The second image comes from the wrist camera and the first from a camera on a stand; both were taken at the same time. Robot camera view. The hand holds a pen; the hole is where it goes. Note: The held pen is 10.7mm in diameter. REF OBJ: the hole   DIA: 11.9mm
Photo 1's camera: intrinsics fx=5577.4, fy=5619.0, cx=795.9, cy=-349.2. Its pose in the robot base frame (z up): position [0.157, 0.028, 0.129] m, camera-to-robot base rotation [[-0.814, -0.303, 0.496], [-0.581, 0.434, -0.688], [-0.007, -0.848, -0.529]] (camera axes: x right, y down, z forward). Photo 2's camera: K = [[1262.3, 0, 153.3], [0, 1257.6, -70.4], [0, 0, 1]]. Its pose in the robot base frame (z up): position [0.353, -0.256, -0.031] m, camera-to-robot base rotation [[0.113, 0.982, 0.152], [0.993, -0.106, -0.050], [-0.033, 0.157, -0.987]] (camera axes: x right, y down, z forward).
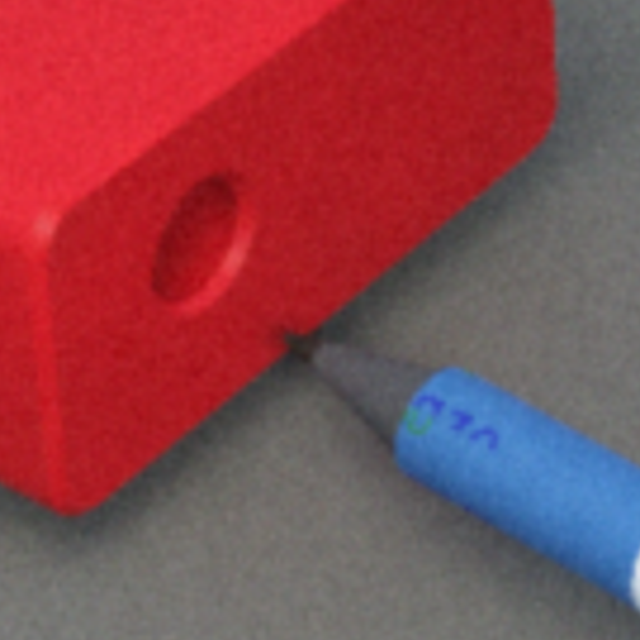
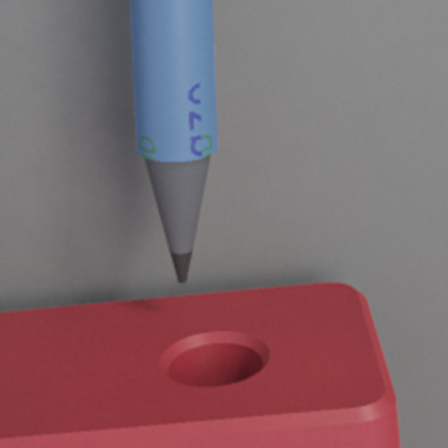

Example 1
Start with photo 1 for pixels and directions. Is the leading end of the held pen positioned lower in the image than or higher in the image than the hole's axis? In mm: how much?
4.3 mm lower
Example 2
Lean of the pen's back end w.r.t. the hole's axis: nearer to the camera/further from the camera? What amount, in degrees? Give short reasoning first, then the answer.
If it were straight, the pen would be seen about 58° from end-on
It's seen about 56° from end-on
Its back end leans 58 - 56 = 2° nearer to the camera, so its leading end points further from the camera
Answer: 2° nearer
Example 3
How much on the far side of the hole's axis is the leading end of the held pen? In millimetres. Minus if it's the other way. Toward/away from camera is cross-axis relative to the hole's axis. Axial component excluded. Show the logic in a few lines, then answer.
Photo 1: leading end at [286, 336], hole at [203, 244]
Photo 2: leading end at [182, 281], hole at [214, 358]
Let g be the gap along the axis, d the offset away from photo 1's camera, and s the offset downward in photo 1
s ≈ 4.3 mm
In photo 1 it looks 10.3 mm out along the axis: 0.84 g + 0.54 d = 10.3
In photo 2 it looks -3.1 mm across the axis (right is positive): -0.65 d + 0.76 s = -3.1
Solving: g = 6.0 mm, d = 9.8 mm
Answer: 9.8
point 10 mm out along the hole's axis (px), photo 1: [290, 284]
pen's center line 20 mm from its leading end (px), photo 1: [449, 430]
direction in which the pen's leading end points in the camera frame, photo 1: [-0.77, -0.34, 0.54]
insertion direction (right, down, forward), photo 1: [-0.81, -0.30, 0.50]
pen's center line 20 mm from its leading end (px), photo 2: [176, 136]
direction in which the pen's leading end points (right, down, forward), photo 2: [0.04, 0.99, 0.14]
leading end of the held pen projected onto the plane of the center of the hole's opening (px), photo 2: [187, 323]
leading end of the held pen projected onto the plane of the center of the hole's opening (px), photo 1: [236, 312]
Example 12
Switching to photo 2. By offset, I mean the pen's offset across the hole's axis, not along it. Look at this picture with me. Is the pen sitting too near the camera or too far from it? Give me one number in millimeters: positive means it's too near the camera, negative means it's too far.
-10.2 mm
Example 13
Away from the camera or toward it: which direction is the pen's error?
Away from the camera.
